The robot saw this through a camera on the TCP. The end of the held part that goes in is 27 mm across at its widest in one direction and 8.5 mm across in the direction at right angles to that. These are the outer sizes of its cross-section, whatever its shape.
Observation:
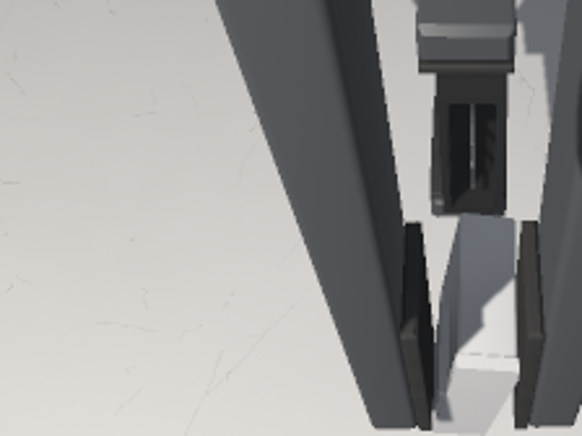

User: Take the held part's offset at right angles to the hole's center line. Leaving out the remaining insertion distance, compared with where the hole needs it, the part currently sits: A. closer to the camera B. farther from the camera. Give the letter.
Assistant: A
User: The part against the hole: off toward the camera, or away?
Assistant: toward the camera
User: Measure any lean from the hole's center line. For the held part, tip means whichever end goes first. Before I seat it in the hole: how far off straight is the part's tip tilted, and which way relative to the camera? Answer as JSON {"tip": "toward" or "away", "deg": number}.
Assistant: {"tip": "toward", "deg": 3}
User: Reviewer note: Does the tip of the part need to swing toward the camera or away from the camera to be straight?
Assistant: The tip needs to swing 3° away from the camera.
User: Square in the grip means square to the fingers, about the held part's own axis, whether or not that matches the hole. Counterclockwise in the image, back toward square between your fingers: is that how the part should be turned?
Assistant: Yes
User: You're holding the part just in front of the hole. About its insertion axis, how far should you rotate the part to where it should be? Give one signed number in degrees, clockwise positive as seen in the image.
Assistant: -10°
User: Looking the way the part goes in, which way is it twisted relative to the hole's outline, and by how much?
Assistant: Clockwise, 10°
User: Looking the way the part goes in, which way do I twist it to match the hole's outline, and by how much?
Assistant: Counterclockwise, 10°
